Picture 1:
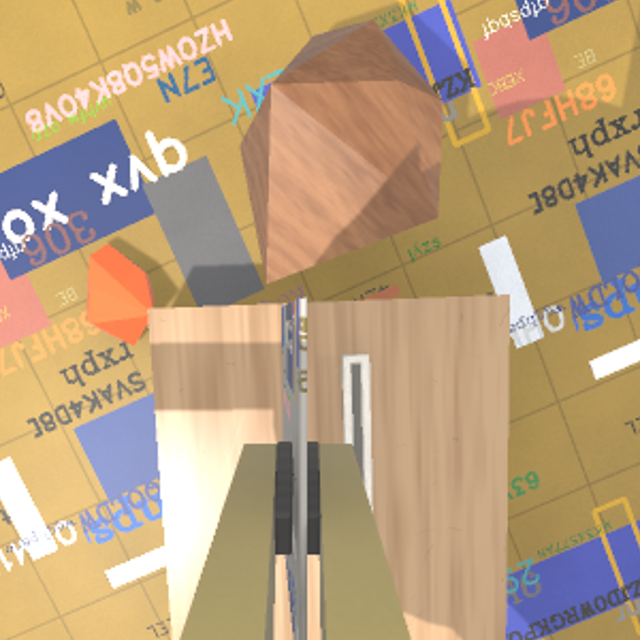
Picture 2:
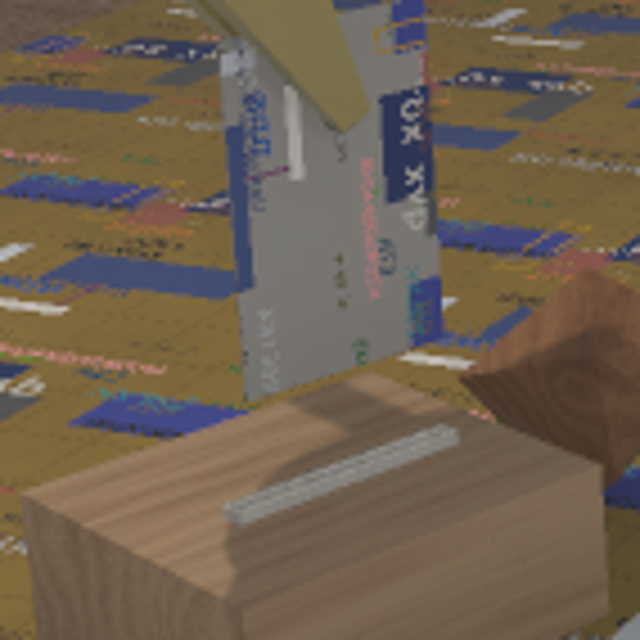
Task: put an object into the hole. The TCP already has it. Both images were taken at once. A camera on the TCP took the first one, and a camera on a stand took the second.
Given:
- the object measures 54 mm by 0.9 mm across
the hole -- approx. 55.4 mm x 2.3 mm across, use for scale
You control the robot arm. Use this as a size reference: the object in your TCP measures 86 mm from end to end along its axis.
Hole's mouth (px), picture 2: [343, 465]

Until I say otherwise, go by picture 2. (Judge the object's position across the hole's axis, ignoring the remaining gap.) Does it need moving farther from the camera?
No.

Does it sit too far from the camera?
Yes.
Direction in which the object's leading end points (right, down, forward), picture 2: [0.00, 0.96, 0.28]

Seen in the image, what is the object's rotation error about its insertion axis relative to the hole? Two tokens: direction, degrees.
clockwise 2.2

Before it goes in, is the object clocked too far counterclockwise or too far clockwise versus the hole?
clockwise
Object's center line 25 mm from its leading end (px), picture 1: [287, 440]

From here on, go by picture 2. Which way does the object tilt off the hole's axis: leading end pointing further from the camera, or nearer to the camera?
Further
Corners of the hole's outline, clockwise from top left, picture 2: [236, 503], [439, 428], [445, 430], [242, 506]
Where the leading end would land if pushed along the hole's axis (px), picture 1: [284, 417]
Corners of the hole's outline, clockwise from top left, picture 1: [351, 364], [360, 364], [365, 577], [357, 577]
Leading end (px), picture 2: [347, 369]
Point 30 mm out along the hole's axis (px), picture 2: [332, 342]
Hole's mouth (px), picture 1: [358, 473]

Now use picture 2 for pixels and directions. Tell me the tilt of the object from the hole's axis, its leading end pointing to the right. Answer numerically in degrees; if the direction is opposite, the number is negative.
-0.9
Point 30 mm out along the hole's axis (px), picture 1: [370, 499]
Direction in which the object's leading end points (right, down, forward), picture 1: [-0.05, -0.20, 0.98]
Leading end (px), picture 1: [284, 424]
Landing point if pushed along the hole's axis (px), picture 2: [351, 425]

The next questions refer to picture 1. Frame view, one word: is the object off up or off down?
up
